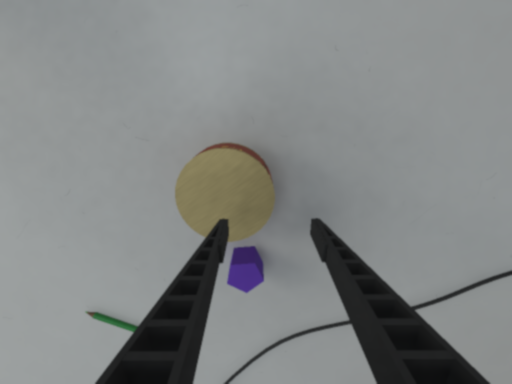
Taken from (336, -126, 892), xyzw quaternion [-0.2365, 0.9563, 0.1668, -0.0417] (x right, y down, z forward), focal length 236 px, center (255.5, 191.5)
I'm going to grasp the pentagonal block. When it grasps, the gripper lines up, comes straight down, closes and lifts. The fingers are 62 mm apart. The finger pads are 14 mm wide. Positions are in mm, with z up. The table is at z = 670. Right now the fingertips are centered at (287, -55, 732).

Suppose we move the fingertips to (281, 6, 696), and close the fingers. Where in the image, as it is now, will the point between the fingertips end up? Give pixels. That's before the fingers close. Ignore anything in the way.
(242, 260)

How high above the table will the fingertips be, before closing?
26 mm

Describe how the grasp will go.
It's held firmly, and lifts cleanly.
